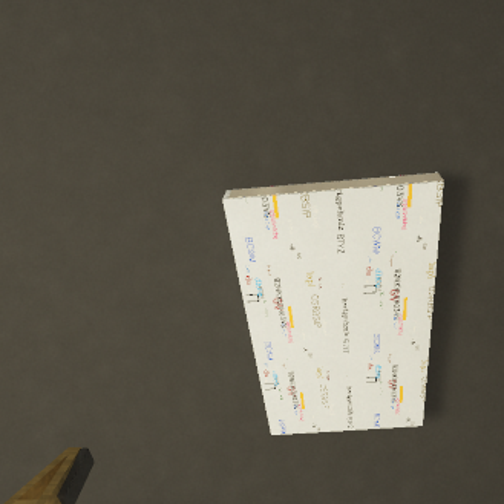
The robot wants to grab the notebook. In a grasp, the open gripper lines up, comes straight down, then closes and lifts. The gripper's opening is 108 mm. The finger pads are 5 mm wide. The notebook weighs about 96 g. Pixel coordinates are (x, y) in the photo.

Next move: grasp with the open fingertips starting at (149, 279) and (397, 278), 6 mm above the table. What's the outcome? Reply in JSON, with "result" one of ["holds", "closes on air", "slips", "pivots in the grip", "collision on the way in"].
{"result": "collision on the way in"}
